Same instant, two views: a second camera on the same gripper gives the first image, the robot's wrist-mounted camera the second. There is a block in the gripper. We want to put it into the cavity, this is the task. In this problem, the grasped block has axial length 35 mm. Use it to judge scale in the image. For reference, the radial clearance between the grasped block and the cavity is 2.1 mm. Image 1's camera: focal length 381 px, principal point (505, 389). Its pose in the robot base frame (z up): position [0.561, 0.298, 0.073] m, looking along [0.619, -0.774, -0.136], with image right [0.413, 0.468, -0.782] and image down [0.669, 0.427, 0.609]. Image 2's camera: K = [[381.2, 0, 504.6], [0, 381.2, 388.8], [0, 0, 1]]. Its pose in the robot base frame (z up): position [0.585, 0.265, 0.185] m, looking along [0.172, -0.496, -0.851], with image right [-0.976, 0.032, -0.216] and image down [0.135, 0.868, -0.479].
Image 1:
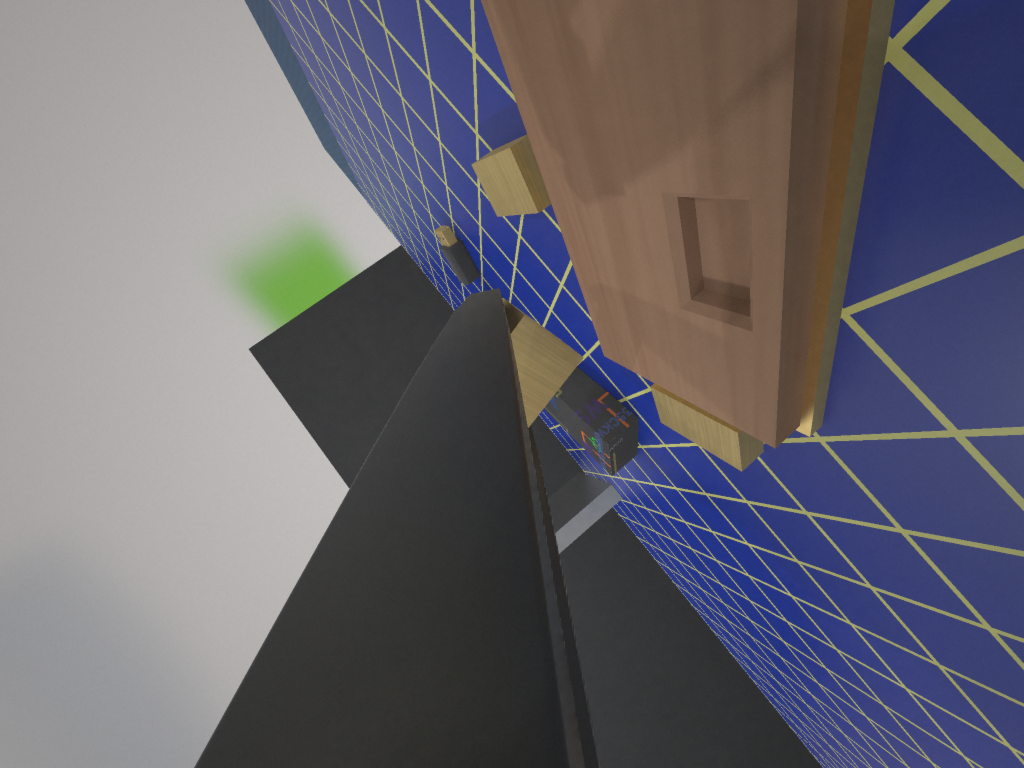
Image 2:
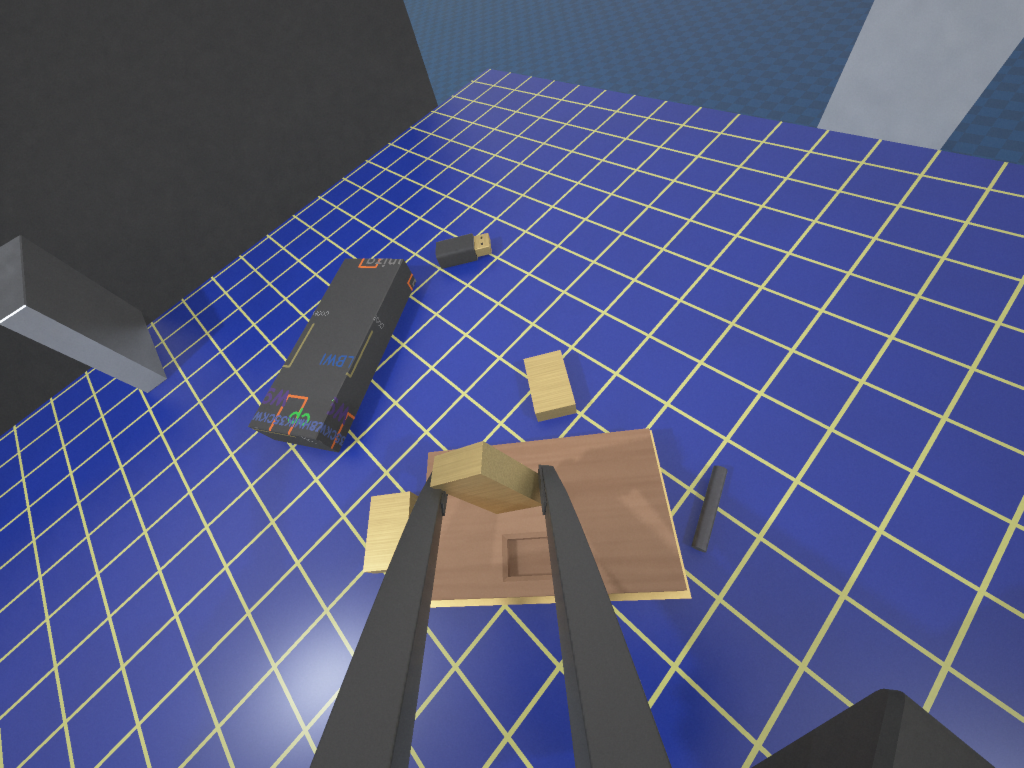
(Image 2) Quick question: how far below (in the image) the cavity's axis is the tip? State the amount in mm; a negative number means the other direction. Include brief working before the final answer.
Tip at (519, 495), cavity at (536, 555)
Gap along the axis ≈ 31.1 mm
Pushed straight in, it lands at (532, 512)
Its miss has a component of 42.9 px toward the top of the picture
Scale that way ≈ 2.47 px/mm
Offset = 42.9 / 2.47 = 17.4 mm
Answer: -17.4

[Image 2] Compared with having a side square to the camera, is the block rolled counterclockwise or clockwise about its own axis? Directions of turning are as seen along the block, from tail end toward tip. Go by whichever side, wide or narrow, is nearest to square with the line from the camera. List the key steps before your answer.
Across its tip, its midline runs from (519, 509) to (519, 481)
Square to the camera, that would run from (513, 509) to (525, 482)
So it's rolled about 30° counterclockwise
Answer: counterclockwise

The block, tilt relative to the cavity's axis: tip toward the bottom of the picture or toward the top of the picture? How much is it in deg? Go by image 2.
5° down

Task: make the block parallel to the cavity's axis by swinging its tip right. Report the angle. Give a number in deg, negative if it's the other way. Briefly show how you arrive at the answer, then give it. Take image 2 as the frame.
Tip at (519, 495)
30 mm back along its center line: (465, 469)
If it were straight, that would be at (501, 471)
The difference has a component of 38.4 px left
At about 3.11 px/mm, that's 38.4 / 3.11 = 12.3 mm
Its tail end leans asin(12.3 / 30) = 24° that way, so its tip points right
Answer: -24

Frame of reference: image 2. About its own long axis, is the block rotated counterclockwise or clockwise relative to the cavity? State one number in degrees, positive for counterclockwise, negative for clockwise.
-1
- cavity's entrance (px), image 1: (708, 263)
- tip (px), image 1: (544, 328)
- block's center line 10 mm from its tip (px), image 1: (518, 363)
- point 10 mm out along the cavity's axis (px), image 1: (672, 291)
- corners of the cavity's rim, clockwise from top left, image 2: (506, 538), (564, 534), (568, 573), (507, 576)
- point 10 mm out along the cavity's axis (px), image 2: (532, 552)
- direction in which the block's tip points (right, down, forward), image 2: [0.60, 0.46, 0.65]
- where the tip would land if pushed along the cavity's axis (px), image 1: (644, 252)

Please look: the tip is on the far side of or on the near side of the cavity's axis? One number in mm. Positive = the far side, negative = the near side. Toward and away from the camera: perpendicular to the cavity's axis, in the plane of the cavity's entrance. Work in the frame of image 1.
13.7
